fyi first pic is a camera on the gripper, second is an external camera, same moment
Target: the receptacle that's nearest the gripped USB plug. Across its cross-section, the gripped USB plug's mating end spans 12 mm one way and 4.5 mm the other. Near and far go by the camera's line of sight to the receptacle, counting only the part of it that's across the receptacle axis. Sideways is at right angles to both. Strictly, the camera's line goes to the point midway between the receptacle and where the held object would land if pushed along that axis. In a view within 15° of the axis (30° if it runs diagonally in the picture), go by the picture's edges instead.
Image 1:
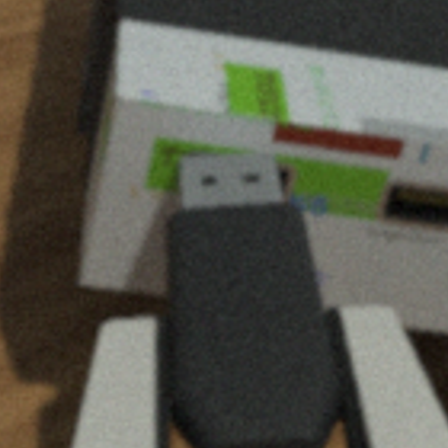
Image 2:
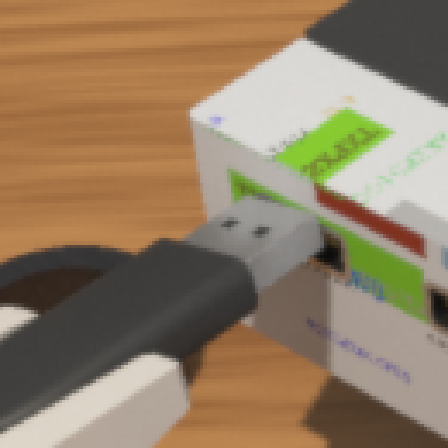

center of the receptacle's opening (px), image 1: x=238, y=179
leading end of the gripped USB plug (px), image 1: x=227, y=168
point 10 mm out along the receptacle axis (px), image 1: x=243, y=231
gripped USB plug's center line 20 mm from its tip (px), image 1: x=240, y=273
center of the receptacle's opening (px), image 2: x=303, y=237
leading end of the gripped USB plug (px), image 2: x=286, y=220
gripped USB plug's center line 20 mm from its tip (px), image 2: x=156, y=308
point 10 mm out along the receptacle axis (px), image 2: x=240, y=282
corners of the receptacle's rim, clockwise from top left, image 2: x=262, y=198, x=341, y=240, x=345, y=276, x=267, y=234
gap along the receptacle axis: 0.06 cm
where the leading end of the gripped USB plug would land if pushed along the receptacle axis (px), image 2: x=290, y=217
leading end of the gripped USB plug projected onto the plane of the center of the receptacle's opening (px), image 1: x=227, y=165
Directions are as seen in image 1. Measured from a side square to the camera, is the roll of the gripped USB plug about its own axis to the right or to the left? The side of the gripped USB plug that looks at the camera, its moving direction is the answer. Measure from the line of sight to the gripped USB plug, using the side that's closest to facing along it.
right
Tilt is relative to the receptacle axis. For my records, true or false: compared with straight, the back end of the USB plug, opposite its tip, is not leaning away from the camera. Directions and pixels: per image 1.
True
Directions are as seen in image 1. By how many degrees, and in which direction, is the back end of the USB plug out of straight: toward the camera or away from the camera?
2°, toward the camera
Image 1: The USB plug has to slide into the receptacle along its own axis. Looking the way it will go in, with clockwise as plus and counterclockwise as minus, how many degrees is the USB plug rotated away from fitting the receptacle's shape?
-13°
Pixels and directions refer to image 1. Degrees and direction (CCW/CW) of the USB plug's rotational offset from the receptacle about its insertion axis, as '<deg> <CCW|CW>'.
13 CCW
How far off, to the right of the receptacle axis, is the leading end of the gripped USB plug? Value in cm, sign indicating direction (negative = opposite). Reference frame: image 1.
-0.12
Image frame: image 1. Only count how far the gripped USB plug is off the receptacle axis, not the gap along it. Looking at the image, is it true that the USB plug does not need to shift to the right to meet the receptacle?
No
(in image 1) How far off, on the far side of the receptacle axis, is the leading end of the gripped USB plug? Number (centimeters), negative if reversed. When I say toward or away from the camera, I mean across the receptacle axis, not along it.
-0.24
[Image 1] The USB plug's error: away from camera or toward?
Toward the camera.
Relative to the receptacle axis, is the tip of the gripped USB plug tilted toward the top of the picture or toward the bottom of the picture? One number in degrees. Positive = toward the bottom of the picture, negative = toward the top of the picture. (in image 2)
+1
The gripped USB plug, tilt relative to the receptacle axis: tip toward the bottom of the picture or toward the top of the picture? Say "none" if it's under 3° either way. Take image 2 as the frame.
none
